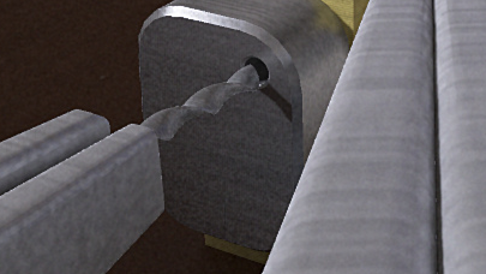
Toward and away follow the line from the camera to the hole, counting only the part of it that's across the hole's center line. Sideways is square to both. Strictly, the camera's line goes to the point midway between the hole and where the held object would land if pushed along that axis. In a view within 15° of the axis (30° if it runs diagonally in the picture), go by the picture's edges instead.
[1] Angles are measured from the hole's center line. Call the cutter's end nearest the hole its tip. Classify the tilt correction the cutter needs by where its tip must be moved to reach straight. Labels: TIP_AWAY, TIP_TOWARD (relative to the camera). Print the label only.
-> TIP_TOWARD

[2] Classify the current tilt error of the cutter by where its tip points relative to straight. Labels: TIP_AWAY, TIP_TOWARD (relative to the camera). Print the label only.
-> TIP_AWAY

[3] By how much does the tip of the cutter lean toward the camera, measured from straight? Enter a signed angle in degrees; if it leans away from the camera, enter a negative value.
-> -4.5°

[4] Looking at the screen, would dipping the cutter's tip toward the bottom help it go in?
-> No

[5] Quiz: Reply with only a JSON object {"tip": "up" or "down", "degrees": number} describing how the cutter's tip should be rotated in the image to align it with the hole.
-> {"tip": "up", "degrees": 4.4}
